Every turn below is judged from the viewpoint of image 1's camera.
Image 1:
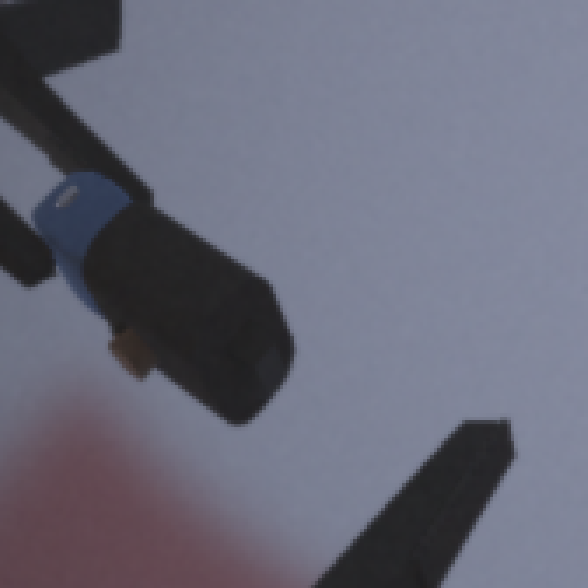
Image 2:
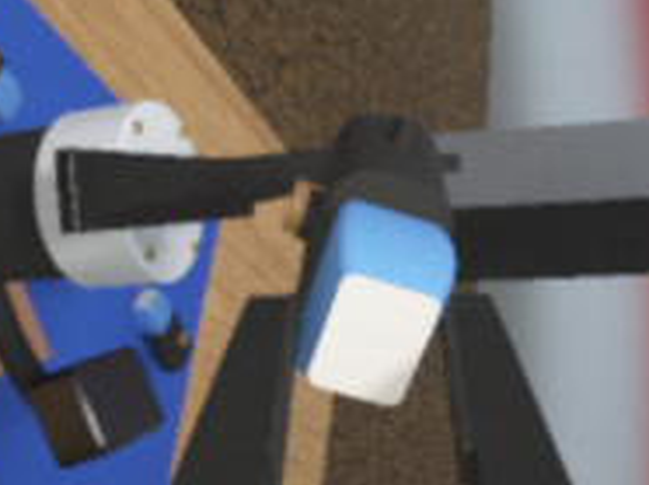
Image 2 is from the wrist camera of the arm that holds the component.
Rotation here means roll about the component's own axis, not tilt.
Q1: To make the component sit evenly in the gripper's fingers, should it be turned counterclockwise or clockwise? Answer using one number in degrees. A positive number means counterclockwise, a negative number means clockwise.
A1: -19
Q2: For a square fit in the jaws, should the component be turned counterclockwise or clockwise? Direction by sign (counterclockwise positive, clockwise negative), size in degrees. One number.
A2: -19
